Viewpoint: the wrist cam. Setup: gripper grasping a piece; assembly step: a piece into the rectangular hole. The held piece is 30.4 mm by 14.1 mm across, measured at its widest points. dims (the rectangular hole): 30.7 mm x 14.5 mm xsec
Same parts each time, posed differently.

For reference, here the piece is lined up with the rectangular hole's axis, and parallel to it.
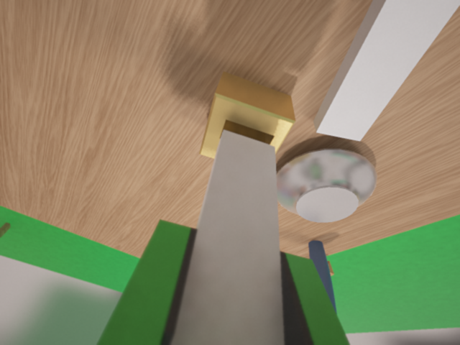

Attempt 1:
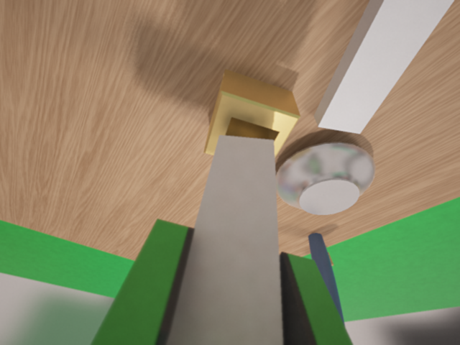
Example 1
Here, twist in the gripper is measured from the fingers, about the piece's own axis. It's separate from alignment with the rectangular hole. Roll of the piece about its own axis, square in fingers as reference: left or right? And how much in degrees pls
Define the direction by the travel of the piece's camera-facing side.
15° left
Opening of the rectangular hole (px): (251, 134)
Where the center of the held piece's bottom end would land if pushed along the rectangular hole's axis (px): (245, 135)

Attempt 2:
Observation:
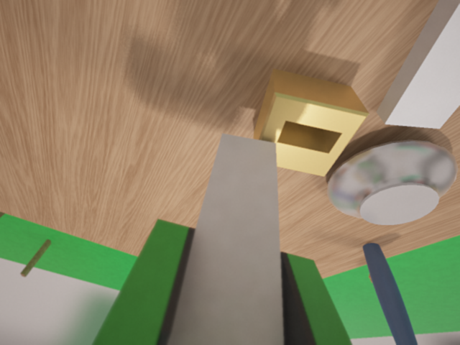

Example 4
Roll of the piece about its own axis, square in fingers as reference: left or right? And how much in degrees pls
10° left
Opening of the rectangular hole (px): (308, 137)
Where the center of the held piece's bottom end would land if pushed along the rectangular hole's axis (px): (247, 145)

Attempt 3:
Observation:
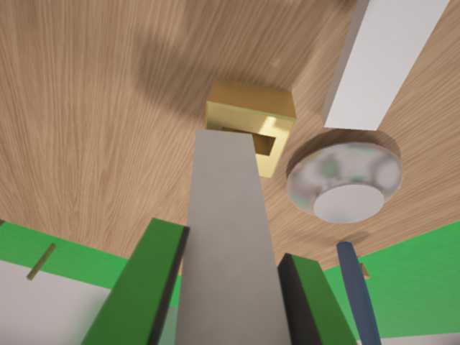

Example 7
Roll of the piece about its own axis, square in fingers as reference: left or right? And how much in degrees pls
8° left
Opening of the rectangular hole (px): (246, 142)
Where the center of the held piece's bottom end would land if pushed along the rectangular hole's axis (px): (223, 138)

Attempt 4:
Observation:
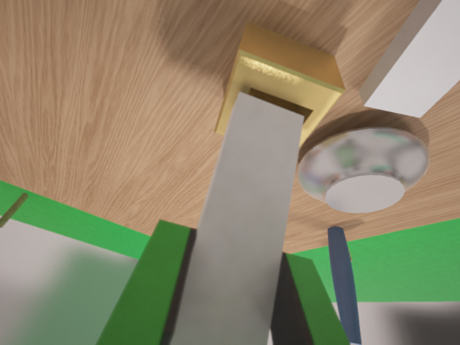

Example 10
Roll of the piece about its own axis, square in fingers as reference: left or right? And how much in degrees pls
1° right
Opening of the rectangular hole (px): (275, 111)
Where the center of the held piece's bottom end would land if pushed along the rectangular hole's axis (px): (266, 108)

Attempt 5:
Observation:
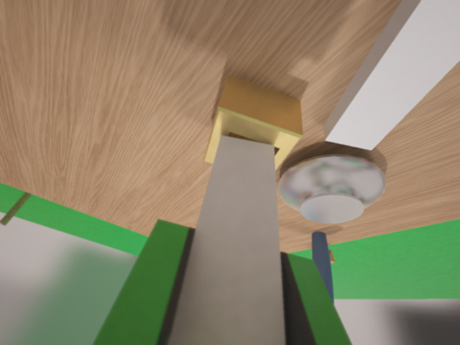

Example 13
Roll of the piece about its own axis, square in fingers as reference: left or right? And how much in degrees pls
9° left
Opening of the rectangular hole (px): (250, 148)
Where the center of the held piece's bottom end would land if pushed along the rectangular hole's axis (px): (245, 147)

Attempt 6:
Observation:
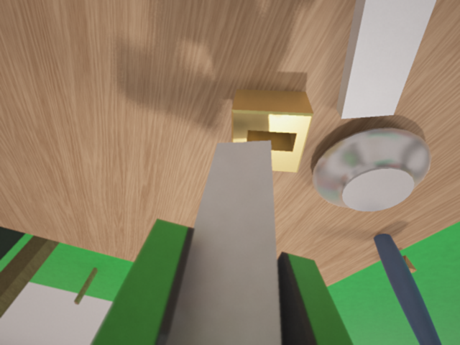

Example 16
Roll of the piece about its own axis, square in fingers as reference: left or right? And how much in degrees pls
25° left
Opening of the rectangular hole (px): (270, 141)
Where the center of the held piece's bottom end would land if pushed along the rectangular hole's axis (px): (246, 137)

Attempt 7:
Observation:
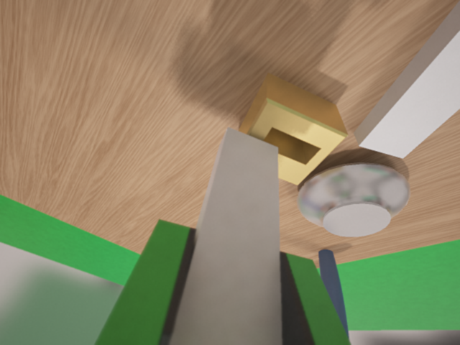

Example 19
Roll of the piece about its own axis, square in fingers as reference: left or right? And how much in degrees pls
4° right
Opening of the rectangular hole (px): (289, 147)
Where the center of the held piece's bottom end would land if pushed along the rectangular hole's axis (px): (248, 144)
